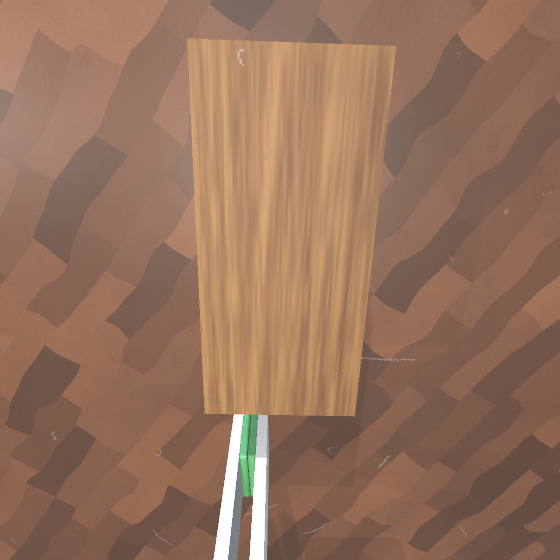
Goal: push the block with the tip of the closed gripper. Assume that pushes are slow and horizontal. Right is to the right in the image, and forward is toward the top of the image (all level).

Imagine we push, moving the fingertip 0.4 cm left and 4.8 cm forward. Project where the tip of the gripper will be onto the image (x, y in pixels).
(235, 304)

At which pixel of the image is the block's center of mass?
(282, 234)

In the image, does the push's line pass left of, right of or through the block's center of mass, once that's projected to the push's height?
Left of it

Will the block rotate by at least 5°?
Yes.
